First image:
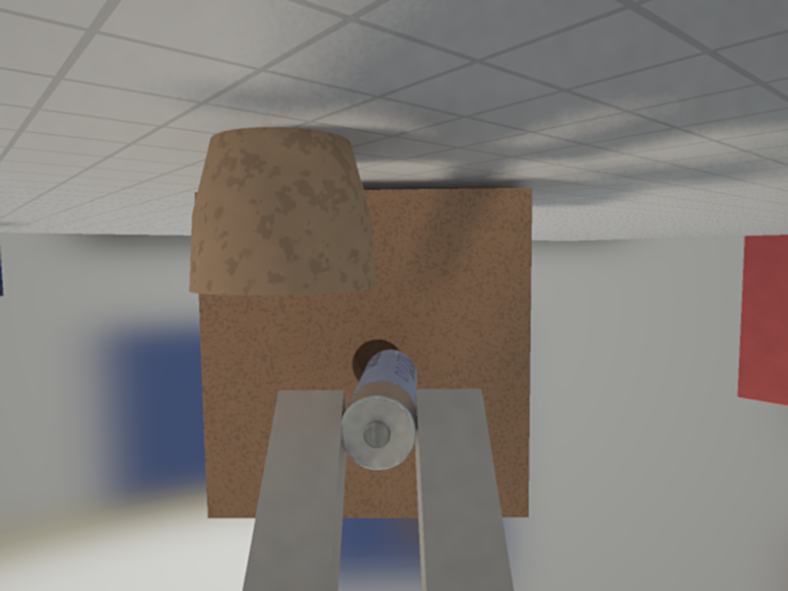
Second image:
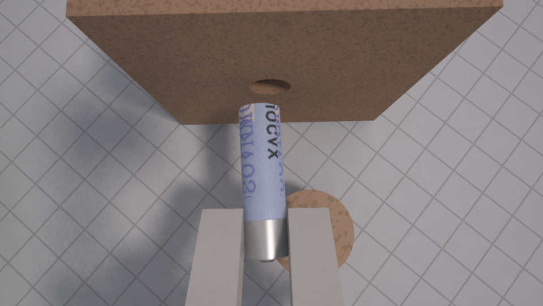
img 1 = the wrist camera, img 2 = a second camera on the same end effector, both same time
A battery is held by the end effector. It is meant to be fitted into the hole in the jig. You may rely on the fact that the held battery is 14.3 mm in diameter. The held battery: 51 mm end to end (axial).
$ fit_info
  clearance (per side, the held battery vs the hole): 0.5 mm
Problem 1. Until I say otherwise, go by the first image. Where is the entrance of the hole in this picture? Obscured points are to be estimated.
x=377, y=364

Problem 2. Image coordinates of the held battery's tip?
x=390, y=374

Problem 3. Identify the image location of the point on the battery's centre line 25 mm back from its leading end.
x=385, y=398

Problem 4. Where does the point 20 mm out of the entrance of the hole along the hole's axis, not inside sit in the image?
x=375, y=380

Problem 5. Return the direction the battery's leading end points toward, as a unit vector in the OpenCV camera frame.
[0.05, -0.08, 1.00]

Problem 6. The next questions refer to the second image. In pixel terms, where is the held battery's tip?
x=258, y=108

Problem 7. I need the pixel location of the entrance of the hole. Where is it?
x=269, y=87

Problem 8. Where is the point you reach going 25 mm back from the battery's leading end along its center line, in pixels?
x=262, y=180

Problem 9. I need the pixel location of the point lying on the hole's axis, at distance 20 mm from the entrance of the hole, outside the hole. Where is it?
x=270, y=142

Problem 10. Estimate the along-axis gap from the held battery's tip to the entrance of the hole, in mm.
8.1

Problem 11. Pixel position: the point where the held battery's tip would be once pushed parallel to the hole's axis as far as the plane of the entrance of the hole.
x=258, y=86

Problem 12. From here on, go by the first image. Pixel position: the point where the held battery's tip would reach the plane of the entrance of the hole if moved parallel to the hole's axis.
x=391, y=368

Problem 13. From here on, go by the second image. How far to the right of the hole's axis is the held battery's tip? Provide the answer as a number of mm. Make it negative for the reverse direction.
-3.9

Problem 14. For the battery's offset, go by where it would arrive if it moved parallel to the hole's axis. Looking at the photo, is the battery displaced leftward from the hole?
Yes

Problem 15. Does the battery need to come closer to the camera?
No.

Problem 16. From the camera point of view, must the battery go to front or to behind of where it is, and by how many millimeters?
To behind, 1.2 mm

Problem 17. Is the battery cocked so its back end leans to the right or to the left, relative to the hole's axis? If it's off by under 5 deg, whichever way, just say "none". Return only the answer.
none

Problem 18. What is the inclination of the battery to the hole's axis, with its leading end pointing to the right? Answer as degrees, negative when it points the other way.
-2
